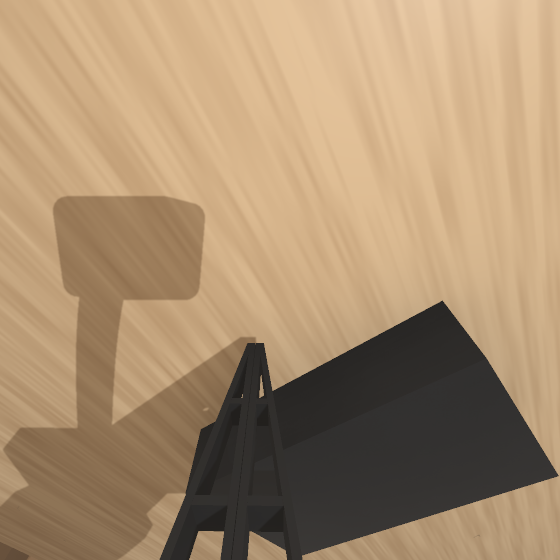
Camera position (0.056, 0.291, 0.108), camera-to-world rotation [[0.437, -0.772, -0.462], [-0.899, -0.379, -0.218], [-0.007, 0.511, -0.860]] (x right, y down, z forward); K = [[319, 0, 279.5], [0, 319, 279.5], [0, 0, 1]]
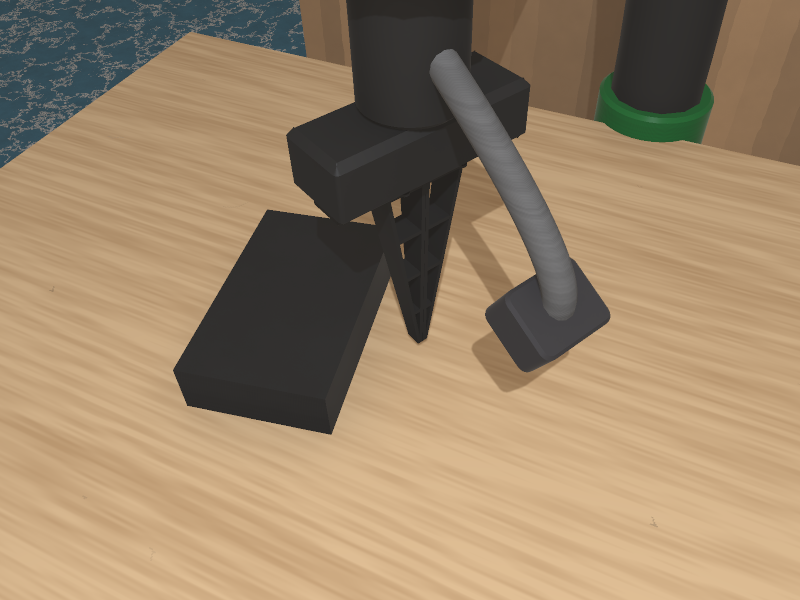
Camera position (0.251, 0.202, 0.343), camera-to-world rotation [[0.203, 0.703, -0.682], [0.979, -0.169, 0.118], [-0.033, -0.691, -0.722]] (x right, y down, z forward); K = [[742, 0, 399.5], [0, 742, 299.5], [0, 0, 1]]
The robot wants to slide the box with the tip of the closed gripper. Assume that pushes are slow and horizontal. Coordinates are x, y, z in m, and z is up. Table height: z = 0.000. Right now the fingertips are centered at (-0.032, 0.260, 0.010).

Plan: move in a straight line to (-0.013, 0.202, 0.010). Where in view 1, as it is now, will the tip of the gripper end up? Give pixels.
(398, 367)

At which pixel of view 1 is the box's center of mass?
(358, 449)

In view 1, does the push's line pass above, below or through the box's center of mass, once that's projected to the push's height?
Above it

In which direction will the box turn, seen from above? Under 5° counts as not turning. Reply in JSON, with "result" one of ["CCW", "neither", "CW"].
{"result": "CW"}
